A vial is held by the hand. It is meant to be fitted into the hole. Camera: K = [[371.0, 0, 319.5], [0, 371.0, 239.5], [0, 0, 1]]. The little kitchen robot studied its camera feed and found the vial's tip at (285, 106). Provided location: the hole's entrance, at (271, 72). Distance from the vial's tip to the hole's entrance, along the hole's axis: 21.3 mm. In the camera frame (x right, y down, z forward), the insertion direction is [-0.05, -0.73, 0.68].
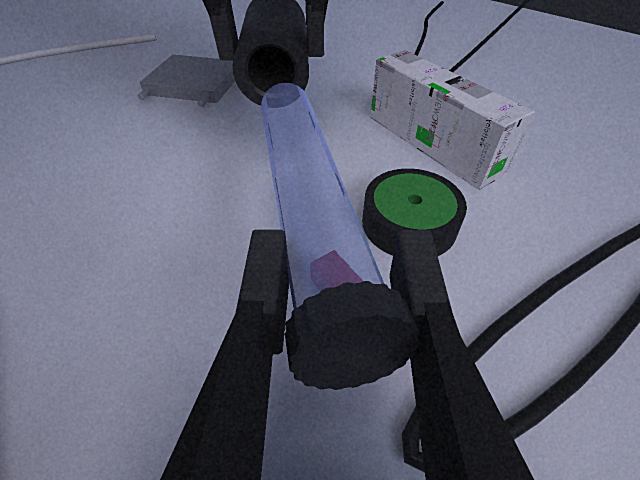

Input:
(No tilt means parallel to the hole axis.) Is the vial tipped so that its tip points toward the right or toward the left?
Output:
Its tip points toward the left.
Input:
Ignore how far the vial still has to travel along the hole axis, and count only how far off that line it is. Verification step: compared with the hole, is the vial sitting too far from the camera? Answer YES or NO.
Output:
YES
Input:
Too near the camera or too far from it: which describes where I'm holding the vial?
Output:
Too far from it.
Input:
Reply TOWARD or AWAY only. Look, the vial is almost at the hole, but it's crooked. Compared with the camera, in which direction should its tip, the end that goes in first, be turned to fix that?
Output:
TOWARD
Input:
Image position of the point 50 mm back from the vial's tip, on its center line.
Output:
(304, 173)
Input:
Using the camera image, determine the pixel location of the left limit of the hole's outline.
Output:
(247, 69)
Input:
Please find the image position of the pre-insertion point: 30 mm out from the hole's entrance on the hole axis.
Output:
(268, 106)
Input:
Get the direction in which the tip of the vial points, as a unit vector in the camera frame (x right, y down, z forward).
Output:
[-0.18, -0.66, 0.73]
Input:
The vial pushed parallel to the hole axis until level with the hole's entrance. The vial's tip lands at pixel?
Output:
(286, 82)
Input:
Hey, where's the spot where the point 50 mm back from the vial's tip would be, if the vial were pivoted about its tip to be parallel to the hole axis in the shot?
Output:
(283, 186)
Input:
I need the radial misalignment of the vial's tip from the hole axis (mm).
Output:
7.6 mm
